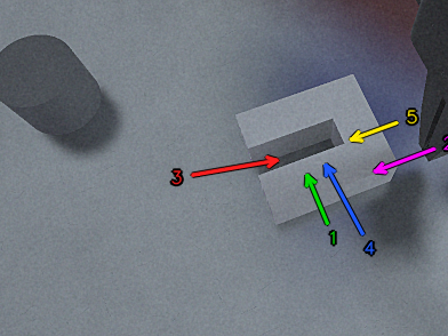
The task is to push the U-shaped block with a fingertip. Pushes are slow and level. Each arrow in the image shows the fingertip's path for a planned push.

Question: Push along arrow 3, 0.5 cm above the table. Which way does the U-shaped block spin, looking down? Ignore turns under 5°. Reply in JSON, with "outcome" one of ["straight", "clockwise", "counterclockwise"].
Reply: {"outcome": "straight"}
